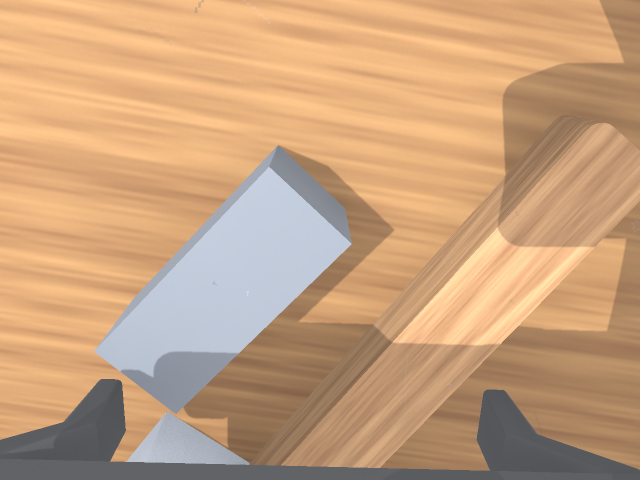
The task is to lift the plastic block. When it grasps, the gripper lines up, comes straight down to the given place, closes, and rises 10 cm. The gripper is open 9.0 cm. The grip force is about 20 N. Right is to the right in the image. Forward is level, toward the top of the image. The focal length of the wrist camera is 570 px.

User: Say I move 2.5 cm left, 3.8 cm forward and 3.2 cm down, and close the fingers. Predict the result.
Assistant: It's held firmly, and lifts cleanly.

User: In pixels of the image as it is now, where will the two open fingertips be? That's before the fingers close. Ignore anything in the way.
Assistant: (55, 225) and (372, 235)
